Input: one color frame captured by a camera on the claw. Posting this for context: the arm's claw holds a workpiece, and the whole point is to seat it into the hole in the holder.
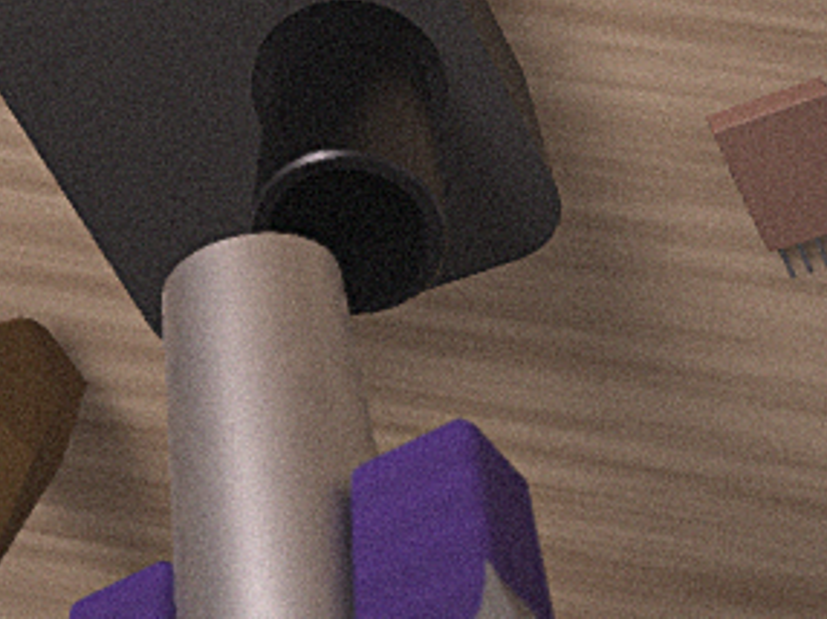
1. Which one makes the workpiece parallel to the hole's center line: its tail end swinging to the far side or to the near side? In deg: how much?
15° to the near side
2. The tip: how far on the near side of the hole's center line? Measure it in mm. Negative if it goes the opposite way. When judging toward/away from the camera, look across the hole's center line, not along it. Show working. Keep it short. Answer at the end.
Tip at [252, 289], hole at [348, 237]
Gap along the axis ≈ 12.7 mm
Pushed straight in, it lands at [264, 182]
Its miss has a component of 47.4 px to the near side
Scale that way ≈ 8.81 px/mm
Offset = 47.4 / 8.81 = 5.4 mm
Final answer: 5.4
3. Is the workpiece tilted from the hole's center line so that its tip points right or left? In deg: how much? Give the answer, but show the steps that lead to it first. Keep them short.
Tip at [252, 289]
20 mm back along its center line: [289, 589]
If it were straight, that would be at [222, 543]
The difference has a component of 69.3 px right
At about 15.79 px/mm, that's 69.3 / 15.79 = 4.4 mm
Its tail end leans asin(4.4 / 20) = 13° that way, so its tip points left
Final answer: 13° left
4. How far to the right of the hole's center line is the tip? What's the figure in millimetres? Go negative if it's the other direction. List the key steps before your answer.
Tip at [252, 289], hole at [348, 237]
Gap along the axis ≈ 12.7 mm
Pushed straight in, it lands at [264, 182]
Its miss has a component of 86.5 px left
Scale that way ≈ 10.63 px/mm
Offset = 86.5 / 10.63 = 8.1 mm
Final answer: -8.1
